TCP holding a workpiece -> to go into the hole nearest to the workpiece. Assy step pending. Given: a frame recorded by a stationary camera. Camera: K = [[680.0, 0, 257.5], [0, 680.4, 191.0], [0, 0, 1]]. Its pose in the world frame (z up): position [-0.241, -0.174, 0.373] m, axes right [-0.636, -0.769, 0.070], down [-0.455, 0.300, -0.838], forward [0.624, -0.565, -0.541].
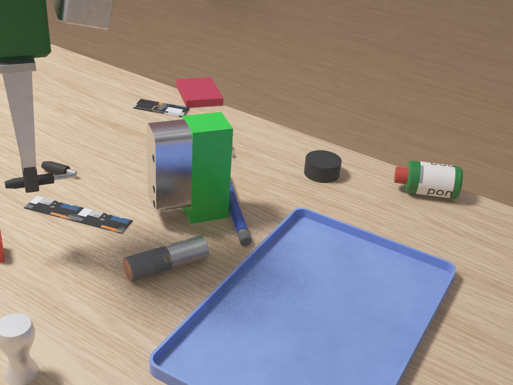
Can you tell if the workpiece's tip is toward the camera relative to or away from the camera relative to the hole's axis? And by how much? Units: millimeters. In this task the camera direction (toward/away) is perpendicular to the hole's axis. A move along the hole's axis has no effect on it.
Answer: Hard to tell from this view: probably between 15 mm toward and 3 mm away. I'd look again from closer, or from another side.
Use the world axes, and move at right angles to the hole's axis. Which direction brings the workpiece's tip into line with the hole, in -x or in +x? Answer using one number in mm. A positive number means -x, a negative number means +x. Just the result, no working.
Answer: -8
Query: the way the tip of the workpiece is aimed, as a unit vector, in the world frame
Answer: [-0.30, -0.96, 0.00]
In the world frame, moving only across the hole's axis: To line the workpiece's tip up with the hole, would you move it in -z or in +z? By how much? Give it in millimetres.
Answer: +z, 1 mm
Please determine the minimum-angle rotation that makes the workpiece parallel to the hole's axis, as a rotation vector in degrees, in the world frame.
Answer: [0, 0, -2]
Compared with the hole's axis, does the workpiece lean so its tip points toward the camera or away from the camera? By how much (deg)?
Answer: Away, 1°
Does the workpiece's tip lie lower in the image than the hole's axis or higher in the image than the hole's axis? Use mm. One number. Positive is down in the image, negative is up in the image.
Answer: 6
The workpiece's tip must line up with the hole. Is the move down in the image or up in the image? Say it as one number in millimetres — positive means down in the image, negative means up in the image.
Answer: -6
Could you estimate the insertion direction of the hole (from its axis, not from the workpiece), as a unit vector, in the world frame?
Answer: [-0.32, -0.95, 0.00]
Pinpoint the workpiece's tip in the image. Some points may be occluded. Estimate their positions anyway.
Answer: (75, 174)
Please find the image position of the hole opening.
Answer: (153, 158)
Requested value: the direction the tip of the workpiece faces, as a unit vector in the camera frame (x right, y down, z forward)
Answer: [0.92, -0.15, 0.36]
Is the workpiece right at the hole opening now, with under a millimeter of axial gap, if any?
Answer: No
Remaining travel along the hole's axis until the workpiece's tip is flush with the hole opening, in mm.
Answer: 68 mm
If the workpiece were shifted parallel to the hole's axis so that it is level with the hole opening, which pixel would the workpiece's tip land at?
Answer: (155, 164)
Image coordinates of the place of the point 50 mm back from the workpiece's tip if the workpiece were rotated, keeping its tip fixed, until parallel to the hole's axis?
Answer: (12, 183)
